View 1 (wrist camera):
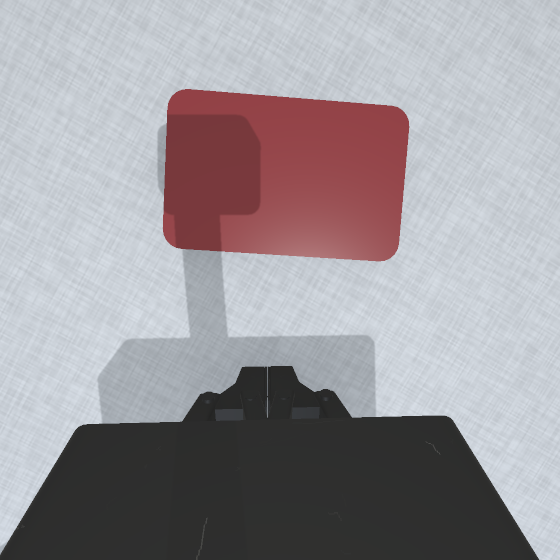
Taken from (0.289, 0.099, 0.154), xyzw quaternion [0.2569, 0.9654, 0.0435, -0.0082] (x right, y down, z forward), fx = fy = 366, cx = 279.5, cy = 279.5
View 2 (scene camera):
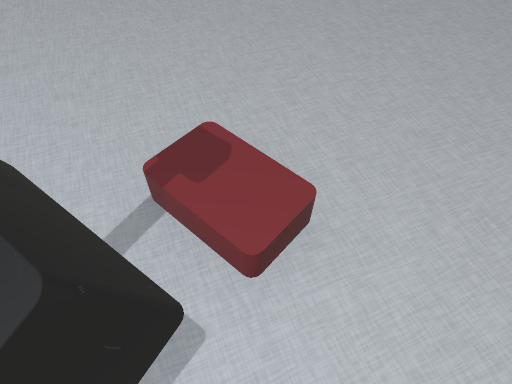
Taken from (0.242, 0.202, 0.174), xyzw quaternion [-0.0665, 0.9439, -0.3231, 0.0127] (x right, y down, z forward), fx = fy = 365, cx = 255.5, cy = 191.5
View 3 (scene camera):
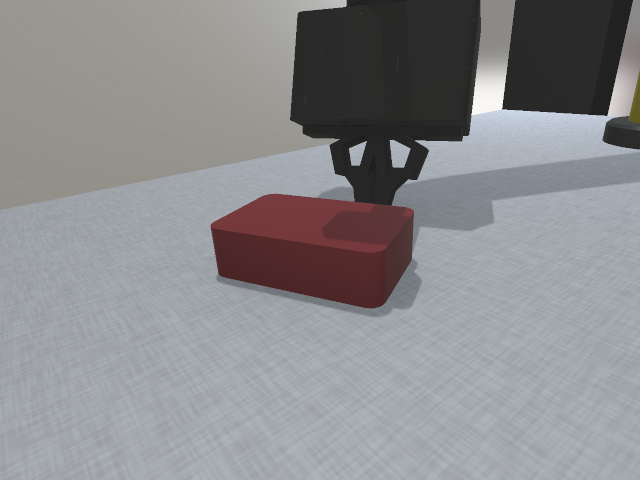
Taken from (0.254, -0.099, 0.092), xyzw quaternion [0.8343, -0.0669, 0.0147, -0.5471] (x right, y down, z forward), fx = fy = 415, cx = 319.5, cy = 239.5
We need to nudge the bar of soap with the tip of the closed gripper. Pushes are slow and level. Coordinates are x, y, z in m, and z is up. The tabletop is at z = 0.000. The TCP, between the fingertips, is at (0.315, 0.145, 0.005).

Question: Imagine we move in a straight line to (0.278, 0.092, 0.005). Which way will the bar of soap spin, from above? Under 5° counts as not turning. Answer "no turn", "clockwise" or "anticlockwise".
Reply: no turn
